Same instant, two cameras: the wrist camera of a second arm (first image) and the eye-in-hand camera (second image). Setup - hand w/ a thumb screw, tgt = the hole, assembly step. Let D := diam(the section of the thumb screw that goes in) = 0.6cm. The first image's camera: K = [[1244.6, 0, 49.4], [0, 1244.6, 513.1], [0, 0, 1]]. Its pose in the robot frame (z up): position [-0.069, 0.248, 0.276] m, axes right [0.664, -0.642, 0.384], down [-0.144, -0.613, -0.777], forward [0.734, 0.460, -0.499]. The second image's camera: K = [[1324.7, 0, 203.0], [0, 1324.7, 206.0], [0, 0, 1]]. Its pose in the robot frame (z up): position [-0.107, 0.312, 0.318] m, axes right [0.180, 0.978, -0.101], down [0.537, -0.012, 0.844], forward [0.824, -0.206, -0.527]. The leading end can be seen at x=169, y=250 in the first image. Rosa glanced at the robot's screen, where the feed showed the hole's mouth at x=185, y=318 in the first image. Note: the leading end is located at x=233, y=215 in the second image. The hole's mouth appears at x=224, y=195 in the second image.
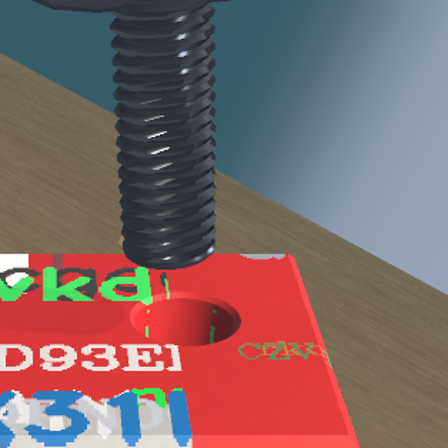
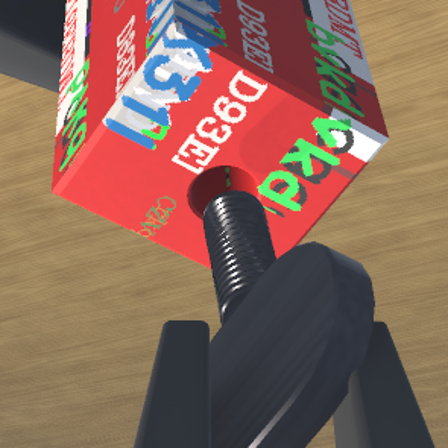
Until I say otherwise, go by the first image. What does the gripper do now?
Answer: Swing the thumb screw's tail end 5 degrees right, pivoting on its leading end. Move the thumb screw 0.001 m right. Then guide it straight in.

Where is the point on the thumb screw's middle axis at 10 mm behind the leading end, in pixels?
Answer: x=164, y=91

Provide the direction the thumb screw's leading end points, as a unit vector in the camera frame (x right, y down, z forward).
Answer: [0.09, 0.79, 0.61]

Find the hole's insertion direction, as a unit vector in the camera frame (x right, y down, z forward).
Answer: [0.00, 0.79, 0.61]

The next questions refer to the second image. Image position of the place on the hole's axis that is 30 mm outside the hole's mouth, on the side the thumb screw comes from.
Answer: x=246, y=418

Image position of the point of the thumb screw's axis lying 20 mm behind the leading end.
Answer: x=262, y=348

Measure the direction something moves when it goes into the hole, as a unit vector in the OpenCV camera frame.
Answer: [-0.05, -0.59, 0.80]

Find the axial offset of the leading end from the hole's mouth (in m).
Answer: 0.005

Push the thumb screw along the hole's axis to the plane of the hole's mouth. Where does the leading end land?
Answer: x=230, y=184

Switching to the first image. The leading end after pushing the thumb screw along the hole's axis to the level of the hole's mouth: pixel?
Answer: x=164, y=319

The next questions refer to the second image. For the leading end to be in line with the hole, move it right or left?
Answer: Left
